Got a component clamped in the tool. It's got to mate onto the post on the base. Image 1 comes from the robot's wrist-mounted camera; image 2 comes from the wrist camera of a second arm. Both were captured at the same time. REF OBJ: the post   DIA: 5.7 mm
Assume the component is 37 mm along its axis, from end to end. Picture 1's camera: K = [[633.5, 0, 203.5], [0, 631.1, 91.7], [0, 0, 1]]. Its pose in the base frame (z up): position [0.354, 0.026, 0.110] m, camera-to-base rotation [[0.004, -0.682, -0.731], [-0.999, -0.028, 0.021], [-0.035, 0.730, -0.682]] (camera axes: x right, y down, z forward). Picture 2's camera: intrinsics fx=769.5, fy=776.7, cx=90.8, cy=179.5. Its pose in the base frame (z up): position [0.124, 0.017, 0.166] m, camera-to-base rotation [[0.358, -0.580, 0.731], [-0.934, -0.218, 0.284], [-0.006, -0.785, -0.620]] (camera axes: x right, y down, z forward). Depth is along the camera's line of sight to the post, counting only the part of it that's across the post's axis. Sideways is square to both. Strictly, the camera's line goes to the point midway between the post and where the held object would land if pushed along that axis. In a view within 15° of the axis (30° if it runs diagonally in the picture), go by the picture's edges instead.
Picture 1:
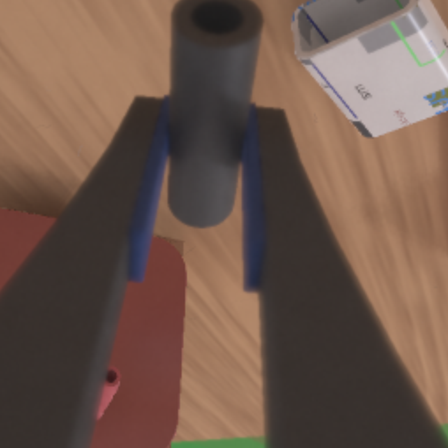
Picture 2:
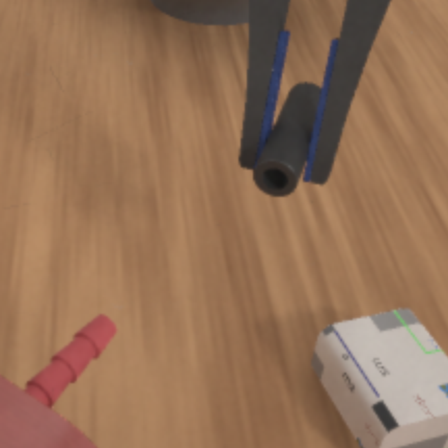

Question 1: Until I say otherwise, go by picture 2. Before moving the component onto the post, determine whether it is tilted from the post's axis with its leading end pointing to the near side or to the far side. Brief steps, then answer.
Leading end at (274, 179)
30 mm back along its center line: (301, 113)
If it were straight, that would be at (328, 120)
The difference has a component of 10.3 px to the far side
At about 3.22 px/mm, that's 10.3 / 3.22 = 3.2 mm
Its back end leans asin(3.2 / 30) = 6° that way, so its leading end points to the near side
Final answer: Near side
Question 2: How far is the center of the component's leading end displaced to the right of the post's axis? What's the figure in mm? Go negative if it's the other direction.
+4.6
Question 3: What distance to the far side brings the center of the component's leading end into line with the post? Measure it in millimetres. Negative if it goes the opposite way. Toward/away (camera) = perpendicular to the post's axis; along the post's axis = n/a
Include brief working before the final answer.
Picture 2: leading end at (274, 179), post at (106, 324)
Picture 1: leading end at (200, 199), post at (110, 376)
Let g be the gap along the axis, d the offset away from picture 2's camera, and s the offset to the right in picture 2
s ≈ 4.6 mm
In picture 2 it looks 50.9 mm out along the axis: 0.85 g - 0.53 d + 0.01 s = 50.9
In picture 1 it looks 28.1 mm out along the axis: 0.34 g + 0.62 d + 0.7 s = 28.1
Solving: g = 63.2 mm, d = 5.5 mm
Final answer: -5.5
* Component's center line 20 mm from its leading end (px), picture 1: (208, 116)
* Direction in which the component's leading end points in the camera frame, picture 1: [-0.05, 0.68, 0.73]
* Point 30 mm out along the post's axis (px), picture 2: (195, 232)
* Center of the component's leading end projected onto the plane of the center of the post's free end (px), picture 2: (114, 354)
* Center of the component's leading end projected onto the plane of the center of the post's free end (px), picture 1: (122, 346)
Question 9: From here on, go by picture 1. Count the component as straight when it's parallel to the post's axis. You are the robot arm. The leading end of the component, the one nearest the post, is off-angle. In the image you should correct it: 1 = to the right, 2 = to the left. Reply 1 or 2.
2
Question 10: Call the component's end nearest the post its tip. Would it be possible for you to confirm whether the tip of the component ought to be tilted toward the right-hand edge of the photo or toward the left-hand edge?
It ought to be tilted toward the left-hand edge.
